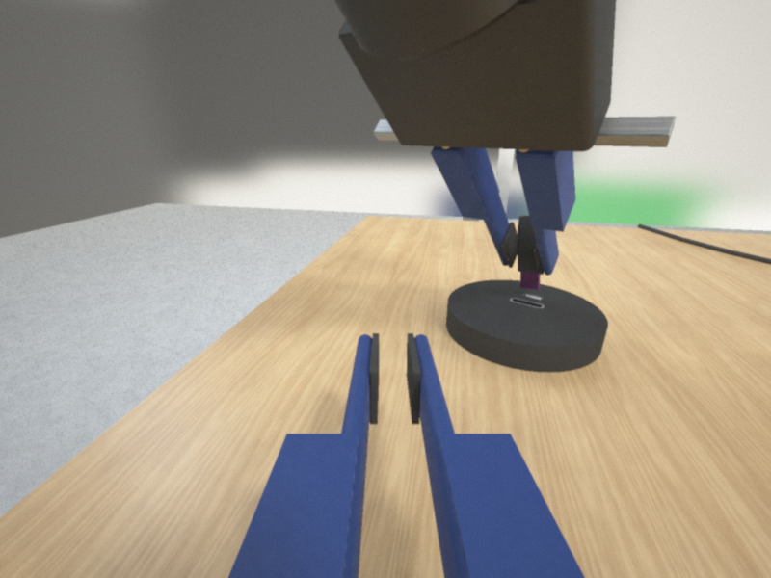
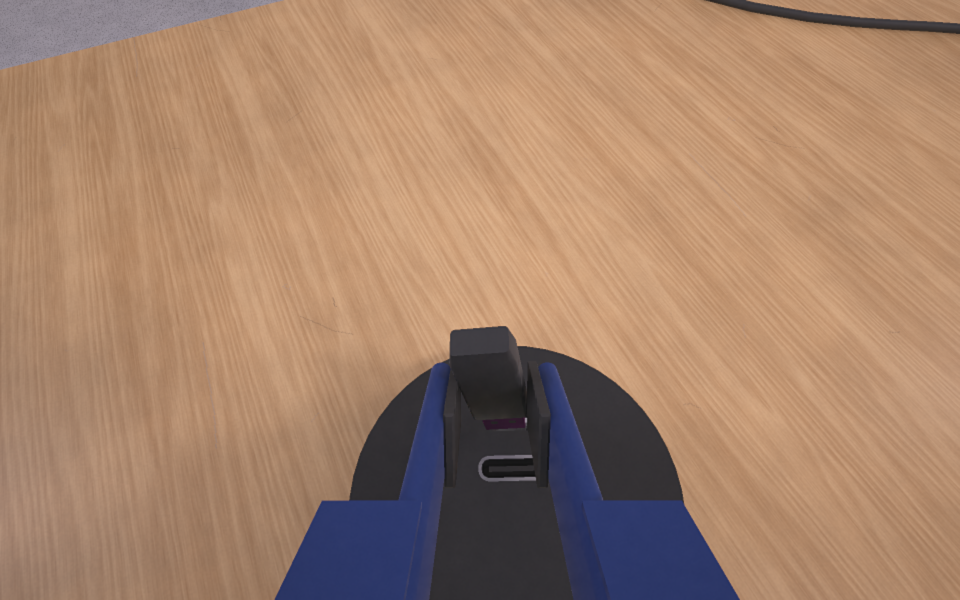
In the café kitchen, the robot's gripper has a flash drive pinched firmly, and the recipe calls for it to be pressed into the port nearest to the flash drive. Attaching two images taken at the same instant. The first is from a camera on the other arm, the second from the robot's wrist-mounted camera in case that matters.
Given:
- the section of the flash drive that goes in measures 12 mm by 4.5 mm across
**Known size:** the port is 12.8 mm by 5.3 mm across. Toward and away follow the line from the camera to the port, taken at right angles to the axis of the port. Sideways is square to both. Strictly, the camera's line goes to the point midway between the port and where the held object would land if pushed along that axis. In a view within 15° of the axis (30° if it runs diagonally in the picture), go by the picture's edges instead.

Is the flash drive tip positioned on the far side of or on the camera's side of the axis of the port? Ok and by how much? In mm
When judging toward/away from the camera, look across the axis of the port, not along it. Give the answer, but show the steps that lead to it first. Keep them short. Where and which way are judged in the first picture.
The first picture: tip at [530, 287], port at [533, 296]
The second picture: tip at [505, 421], port at [512, 422]
Let g be the gap along the axis, d the offset away from the first picture's camera, and s the offset to the right in the first picture
s ≈ -2.8 mm
In the first picture it looks 5.3 mm out along the axis: 0.93 g + 0.38 d = 5.3
In the second picture it looks -0.1 mm out along the axis: 0.33 g + 0.87 d + 0.37 s = -0.1
Solving: g = 6.2 mm, d = -1.3 mm
=> camera's side, 1.3 mm
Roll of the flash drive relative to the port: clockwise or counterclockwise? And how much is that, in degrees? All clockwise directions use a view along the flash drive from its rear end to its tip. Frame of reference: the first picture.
clockwise, 1°
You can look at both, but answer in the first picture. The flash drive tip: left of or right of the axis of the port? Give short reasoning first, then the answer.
Tip at [530, 287], port at [533, 296]
Gap along the axis ≈ 6.3 mm
Pushed straight in, it lands at [528, 296]
Its miss has a component of 4.3 px left
Scale that way ≈ 1.55 px/mm
Offset = 4.3 / 1.55 = 2.8 mm
=> left
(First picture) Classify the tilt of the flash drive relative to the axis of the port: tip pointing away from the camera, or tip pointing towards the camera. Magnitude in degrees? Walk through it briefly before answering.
If it were straight, the flash drive would be seen about 69° from end-on
It's seen about 74° from end-on
Its rear end leans 74 - 69 = 5° away from the camera, so its tip points towards the camera
=> towards, 5°
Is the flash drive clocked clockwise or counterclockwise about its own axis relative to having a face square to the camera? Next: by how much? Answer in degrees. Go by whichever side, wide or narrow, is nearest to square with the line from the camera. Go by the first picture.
clockwise, 18°
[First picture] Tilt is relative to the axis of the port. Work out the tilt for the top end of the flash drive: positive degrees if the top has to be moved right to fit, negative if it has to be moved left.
+8°
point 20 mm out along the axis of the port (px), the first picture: [537, 269]
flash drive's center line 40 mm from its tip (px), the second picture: [485, 360]
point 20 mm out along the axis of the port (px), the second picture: [515, 398]
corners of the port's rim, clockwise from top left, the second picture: [491, 414], [532, 413], [533, 430], [492, 431]
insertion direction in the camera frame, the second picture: [0.01, 0.54, 0.84]
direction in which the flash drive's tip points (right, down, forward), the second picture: [0.16, 0.56, 0.81]
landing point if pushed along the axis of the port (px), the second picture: [505, 428]
